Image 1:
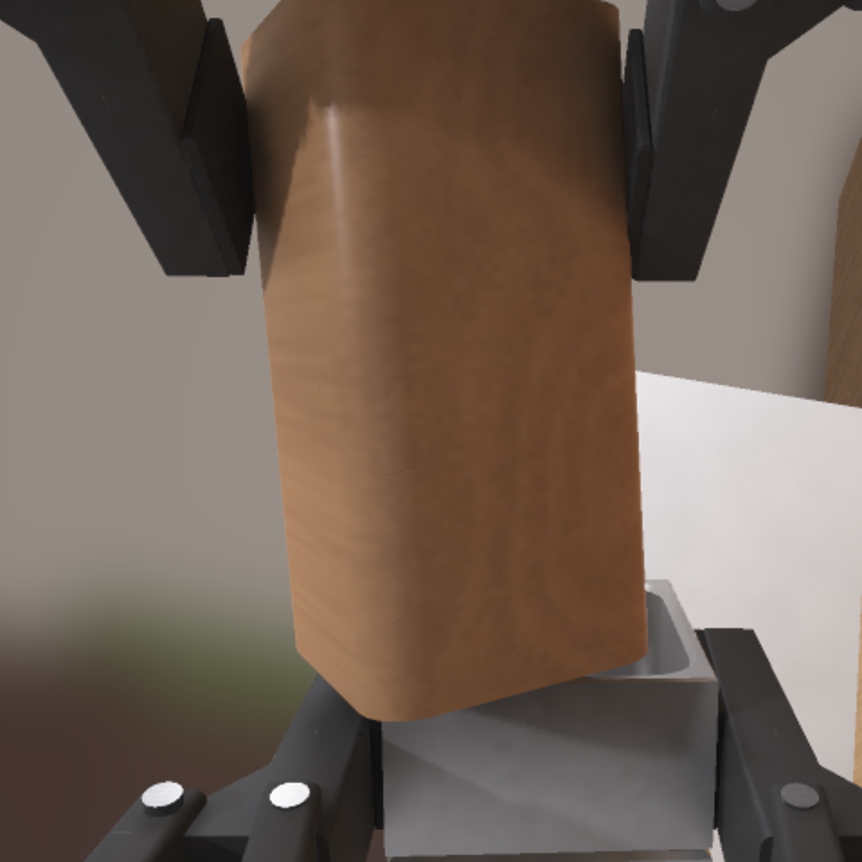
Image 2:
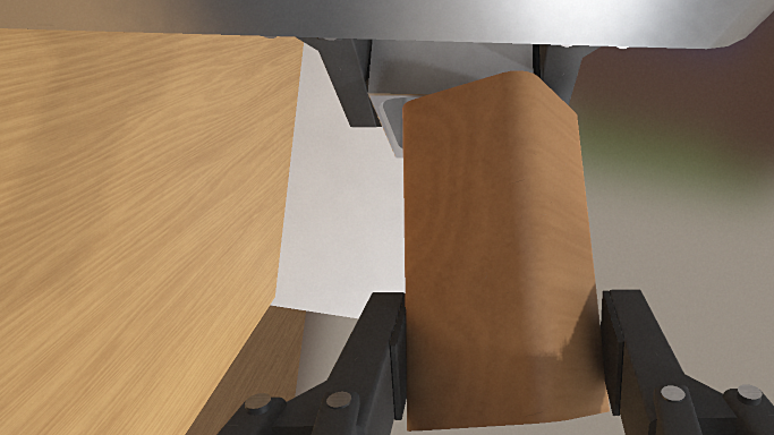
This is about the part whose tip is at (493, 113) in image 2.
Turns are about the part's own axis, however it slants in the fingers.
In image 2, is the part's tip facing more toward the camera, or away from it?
away
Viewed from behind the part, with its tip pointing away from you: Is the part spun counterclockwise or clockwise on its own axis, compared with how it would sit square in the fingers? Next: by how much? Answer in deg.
counterclockwise, 27 degrees
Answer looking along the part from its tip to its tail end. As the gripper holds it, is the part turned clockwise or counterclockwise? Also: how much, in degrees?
clockwise, 27 degrees
